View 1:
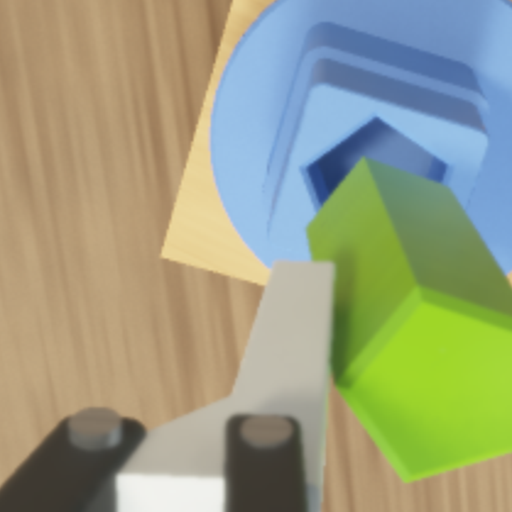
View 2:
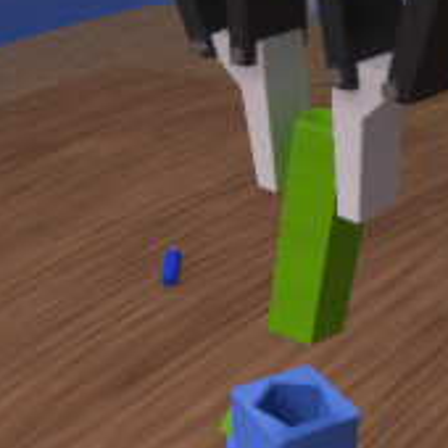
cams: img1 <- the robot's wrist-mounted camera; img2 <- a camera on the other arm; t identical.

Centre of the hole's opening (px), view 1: [377, 189]
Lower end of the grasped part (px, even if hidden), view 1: [382, 227]
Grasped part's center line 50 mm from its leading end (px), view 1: [427, 342]
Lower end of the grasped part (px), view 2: [303, 326]
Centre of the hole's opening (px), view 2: [295, 400]
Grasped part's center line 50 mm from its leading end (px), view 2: [328, 170]
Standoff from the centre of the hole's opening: 26.4 mm
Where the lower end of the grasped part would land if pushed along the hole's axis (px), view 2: [299, 398]
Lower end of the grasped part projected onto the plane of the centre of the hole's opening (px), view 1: [378, 178]
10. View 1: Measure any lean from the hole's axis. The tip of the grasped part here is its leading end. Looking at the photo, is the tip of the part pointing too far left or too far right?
It's pointing too far left.
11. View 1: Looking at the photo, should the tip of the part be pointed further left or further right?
It should be pointed further right.
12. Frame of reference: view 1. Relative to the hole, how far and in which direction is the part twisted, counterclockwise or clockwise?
It's twisted 14° counterclockwise.
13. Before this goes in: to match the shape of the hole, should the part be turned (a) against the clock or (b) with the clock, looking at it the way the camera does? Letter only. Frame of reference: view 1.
b
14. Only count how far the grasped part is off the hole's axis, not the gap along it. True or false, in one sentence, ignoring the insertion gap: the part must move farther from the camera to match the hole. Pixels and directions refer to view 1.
True, it must move farther from the camera.
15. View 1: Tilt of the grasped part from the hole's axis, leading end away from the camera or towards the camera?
Away
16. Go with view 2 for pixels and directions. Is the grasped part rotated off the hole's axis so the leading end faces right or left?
Left
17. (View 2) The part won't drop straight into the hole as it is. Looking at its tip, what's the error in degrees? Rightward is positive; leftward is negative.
-5°
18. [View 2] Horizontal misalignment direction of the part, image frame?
right
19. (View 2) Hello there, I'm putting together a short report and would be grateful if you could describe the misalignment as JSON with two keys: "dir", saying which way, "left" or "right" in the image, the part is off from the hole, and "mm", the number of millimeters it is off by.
{"dir": "right", "mm": 1.3}
